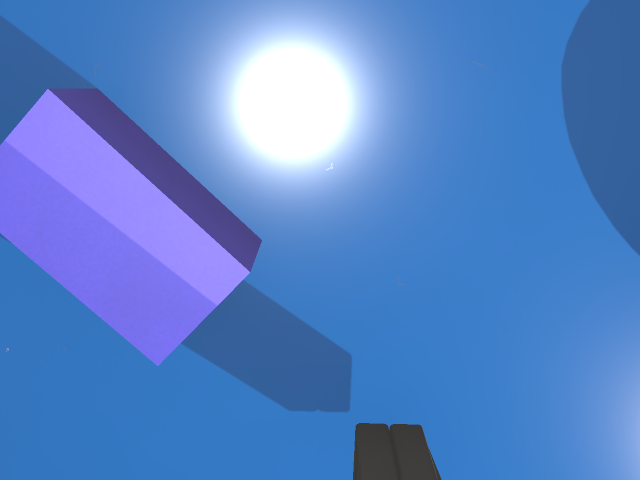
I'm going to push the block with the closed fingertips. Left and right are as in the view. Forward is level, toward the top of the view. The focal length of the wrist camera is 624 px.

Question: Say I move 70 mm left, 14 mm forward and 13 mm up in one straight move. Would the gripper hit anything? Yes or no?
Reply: No

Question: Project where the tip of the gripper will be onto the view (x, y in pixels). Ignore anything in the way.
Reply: [71, 430]

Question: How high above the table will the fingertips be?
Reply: 27 mm
